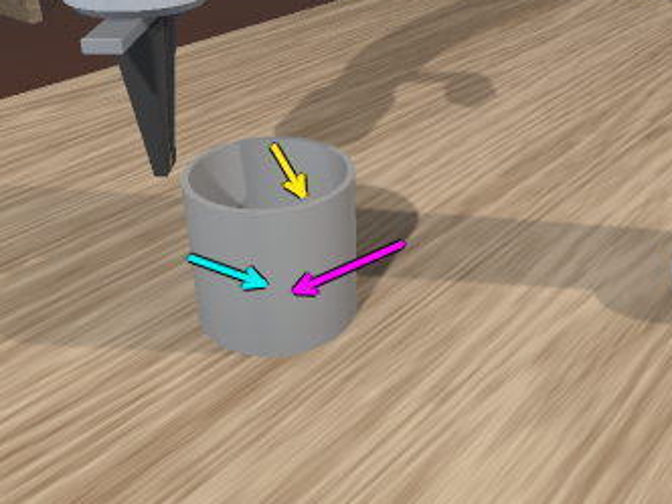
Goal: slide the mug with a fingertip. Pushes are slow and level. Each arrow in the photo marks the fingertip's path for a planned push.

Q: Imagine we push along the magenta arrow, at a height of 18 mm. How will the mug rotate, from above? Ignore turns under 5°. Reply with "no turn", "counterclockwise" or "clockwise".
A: clockwise
